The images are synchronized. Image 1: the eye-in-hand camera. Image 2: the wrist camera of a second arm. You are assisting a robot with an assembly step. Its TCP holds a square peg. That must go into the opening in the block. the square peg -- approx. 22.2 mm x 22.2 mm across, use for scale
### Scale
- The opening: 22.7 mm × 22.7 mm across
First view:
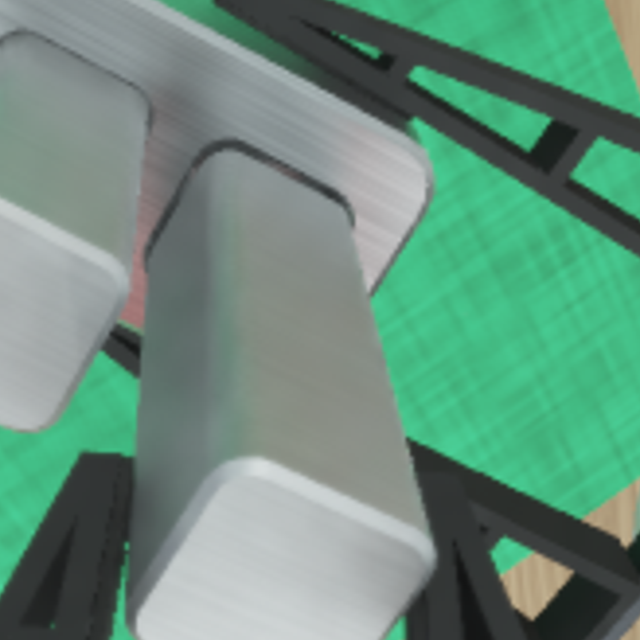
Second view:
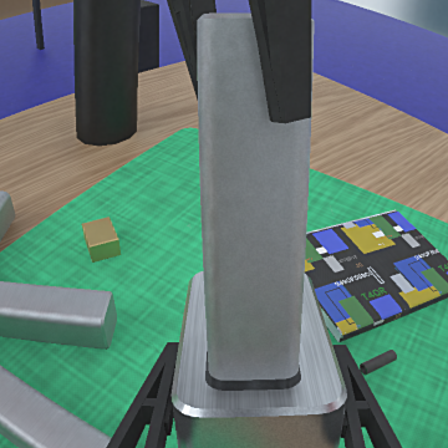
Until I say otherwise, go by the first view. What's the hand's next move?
It's lined up and straight, so push it straight in.
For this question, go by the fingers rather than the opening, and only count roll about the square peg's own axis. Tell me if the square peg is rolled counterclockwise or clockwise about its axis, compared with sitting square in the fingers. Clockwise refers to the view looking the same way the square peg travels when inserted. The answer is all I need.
clockwise
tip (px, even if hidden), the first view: (248, 243)
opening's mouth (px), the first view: (247, 239)
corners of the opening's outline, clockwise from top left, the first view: (215, 131), (361, 208), (278, 341), (135, 270)
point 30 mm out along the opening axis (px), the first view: (256, 335)
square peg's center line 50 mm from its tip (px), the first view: (263, 422)
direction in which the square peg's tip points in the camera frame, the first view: [-0.07, -0.34, 0.94]
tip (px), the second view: (252, 356)
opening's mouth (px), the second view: (252, 360)
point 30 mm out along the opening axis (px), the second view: (252, 255)
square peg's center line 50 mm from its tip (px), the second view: (253, 165)
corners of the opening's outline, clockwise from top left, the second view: (210, 337), (290, 335), (300, 386), (207, 389)
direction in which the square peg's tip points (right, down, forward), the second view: [-0.01, 0.91, 0.42]
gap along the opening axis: 1 mm
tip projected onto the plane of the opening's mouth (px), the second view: (252, 360)
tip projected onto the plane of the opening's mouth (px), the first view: (248, 239)
